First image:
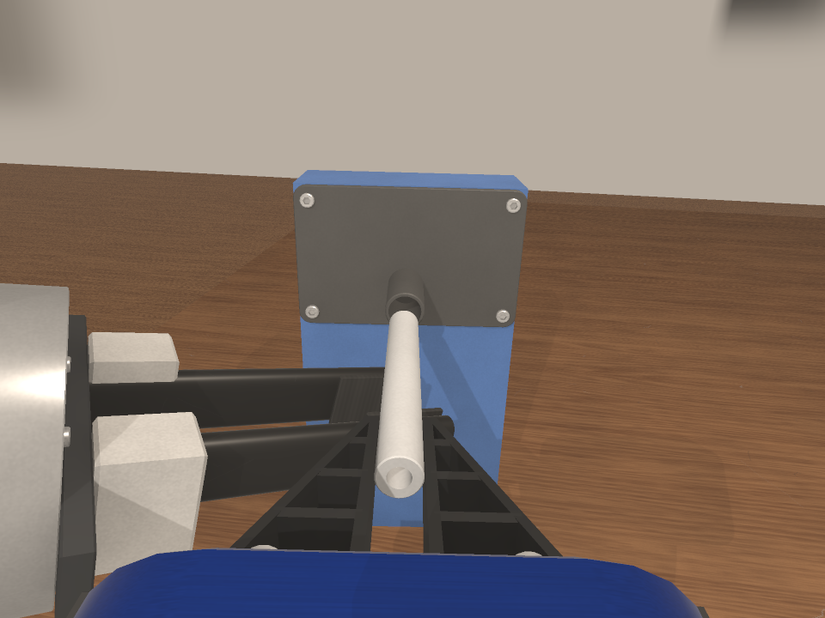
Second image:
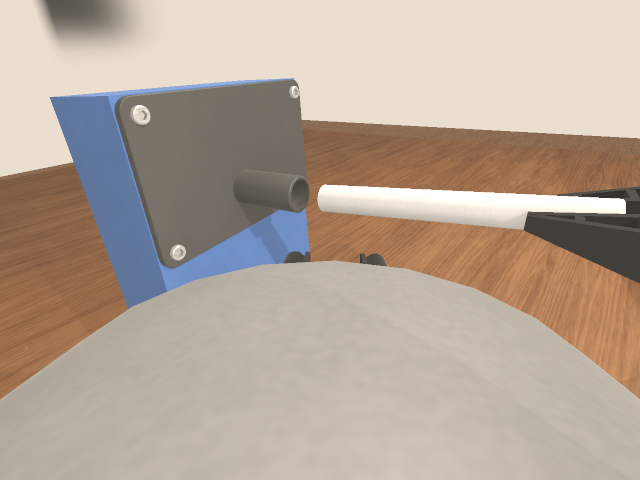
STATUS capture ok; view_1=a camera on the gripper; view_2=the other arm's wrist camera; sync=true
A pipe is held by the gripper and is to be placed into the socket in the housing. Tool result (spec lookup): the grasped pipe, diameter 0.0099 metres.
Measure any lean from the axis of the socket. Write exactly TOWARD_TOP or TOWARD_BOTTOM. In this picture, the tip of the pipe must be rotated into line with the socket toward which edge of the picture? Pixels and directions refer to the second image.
TOWARD_TOP
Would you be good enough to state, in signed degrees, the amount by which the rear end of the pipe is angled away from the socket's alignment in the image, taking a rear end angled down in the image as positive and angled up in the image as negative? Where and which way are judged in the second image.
-4°
